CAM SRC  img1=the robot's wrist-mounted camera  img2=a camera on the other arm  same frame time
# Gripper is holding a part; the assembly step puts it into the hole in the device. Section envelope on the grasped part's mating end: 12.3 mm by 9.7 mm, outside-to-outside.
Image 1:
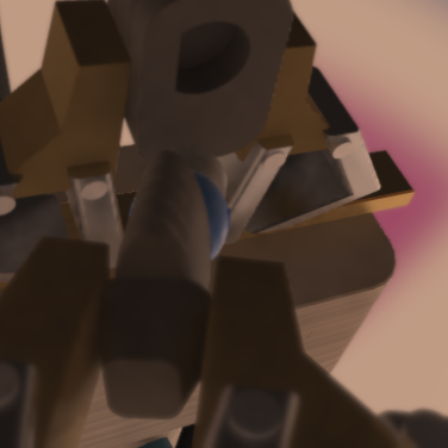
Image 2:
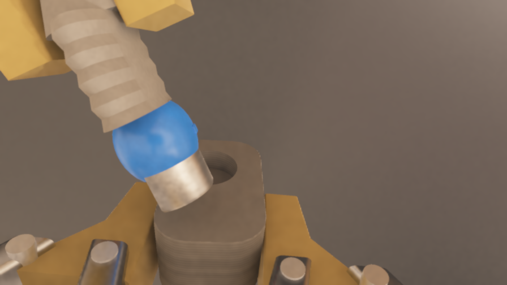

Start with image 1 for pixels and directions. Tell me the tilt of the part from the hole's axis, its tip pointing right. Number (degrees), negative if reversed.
+17
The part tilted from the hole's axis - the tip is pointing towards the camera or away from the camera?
away
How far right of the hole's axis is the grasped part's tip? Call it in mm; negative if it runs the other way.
-10.1
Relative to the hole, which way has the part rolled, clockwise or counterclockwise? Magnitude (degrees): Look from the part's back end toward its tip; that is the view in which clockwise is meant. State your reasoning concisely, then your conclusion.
Across its tip, its midline runs from (159, 176) to (217, 177)
Matched to the hole, that would run from (159, 173) to (217, 180)
So it's rolled about 6° counterclockwise
Answer: counterclockwise, 6°
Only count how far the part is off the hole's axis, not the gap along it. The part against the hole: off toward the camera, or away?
away
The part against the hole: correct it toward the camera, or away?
toward the camera
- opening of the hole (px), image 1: (206, 59)
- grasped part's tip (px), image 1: (188, 177)
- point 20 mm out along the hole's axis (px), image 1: (258, 159)
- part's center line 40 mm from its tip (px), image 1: (146, 373)
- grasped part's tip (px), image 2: (184, 194)
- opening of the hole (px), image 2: (208, 166)
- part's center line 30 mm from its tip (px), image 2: (107, 42)
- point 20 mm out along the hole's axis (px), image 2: (209, 91)
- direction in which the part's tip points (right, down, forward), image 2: [0.39, 0.89, 0.24]
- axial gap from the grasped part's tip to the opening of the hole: 6.8 mm
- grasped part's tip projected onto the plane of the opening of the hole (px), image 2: (185, 220)
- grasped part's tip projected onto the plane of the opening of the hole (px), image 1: (175, 146)
